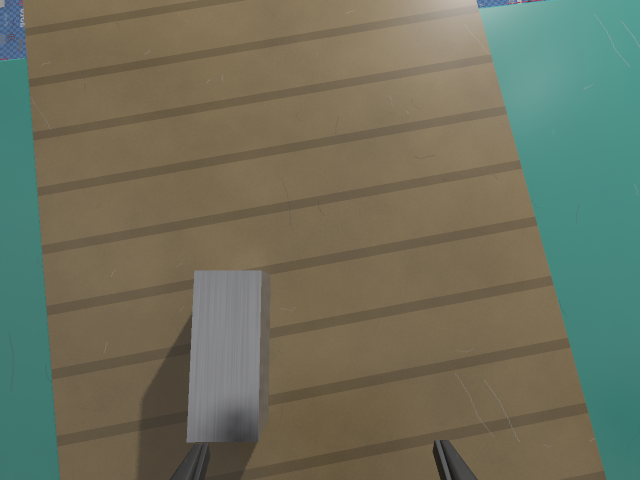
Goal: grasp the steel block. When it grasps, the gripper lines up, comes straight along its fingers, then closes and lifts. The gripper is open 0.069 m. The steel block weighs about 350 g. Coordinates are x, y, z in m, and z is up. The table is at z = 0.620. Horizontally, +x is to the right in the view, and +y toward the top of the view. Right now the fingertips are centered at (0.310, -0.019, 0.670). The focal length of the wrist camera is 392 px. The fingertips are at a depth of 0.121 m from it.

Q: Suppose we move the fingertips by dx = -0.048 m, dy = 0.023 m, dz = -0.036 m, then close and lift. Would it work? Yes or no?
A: Yes

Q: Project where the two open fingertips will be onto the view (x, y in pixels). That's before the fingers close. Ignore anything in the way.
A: (119, 356) and (289, 353)

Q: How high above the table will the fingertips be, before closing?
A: 0.014 m

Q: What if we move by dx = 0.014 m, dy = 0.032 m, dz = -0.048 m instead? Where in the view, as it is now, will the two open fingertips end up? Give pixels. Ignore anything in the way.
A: (273, 330) and (429, 327)

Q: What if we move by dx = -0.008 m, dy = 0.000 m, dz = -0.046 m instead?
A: (220, 407) and (382, 405)
